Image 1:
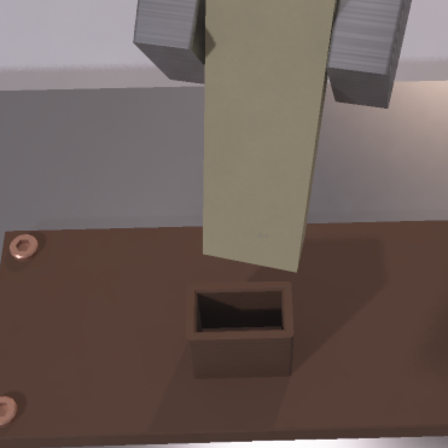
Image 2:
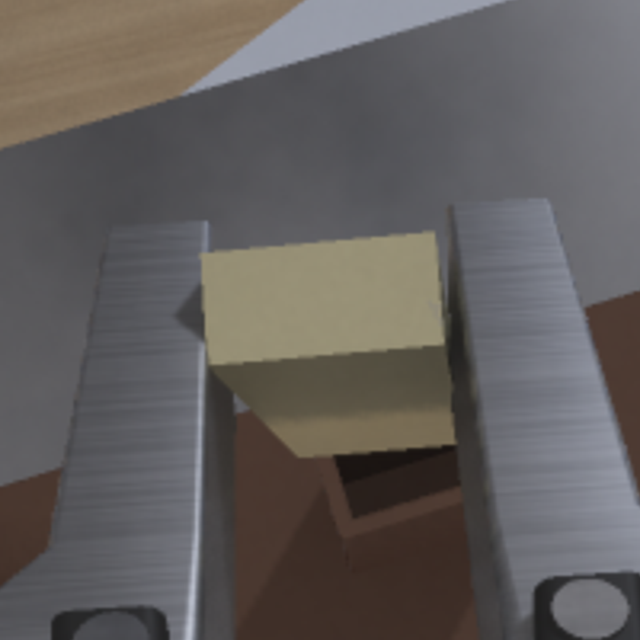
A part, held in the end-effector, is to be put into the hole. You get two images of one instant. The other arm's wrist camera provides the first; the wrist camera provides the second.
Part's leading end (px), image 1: [254, 245]
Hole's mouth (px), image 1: [239, 310]
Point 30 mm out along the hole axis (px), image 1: [234, 233]
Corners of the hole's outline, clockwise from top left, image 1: [196, 292], [282, 289], [283, 328], [195, 330]
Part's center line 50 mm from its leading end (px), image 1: [272, 20]
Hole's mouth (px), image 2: [414, 460]
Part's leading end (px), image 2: [378, 411]
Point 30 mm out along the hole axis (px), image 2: [406, 381]
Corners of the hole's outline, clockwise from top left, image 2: [330, 447], [474, 403], [498, 472], [352, 518]
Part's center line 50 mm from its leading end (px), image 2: [333, 322]
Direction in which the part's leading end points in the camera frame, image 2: [0.06, 0.20, 0.98]
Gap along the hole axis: 25 mm
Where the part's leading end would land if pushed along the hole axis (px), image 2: [387, 472]
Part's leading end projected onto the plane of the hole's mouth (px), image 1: [256, 307]
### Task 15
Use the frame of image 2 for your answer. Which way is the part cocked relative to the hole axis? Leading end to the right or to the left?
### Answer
Right
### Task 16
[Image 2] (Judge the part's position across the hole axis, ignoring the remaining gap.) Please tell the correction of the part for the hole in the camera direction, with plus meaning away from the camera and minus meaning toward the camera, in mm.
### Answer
+1 mm
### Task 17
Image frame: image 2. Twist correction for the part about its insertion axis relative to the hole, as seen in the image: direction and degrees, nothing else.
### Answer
counterclockwise 13°
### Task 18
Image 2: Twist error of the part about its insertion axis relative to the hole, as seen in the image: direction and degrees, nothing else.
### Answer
clockwise 13°
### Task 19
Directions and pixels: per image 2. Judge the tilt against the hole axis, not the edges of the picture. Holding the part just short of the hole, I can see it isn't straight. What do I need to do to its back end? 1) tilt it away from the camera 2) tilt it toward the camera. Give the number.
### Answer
1
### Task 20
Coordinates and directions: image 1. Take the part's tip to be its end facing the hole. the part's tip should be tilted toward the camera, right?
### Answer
no
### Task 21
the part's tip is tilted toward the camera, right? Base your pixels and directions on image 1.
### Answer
yes
